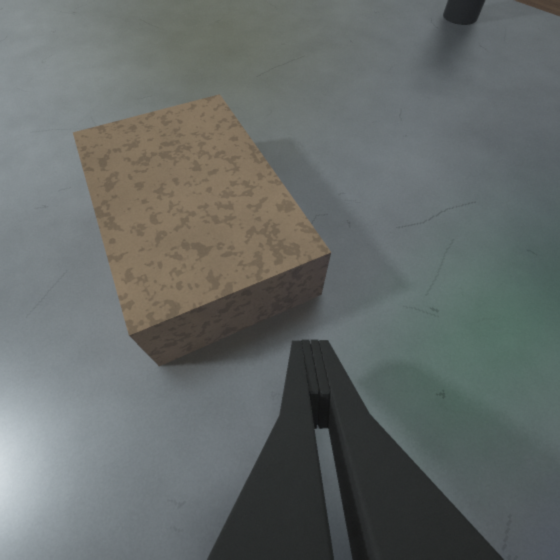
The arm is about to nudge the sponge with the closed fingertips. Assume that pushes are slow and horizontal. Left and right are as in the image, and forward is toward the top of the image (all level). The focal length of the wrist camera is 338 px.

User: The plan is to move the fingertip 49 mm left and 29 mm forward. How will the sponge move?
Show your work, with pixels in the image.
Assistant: The push goes from (309, 354) to (166, 273).
In the image, it goes mostly left.
The center of mass is at (193, 211). Projected to the push's height, it's at (189, 197).
The push's line passes below the center of mass.
Pushing left, below the center of mass, turns it clockwise.
Answer: It slides, and turns clockwise by about 15° (seen from above).
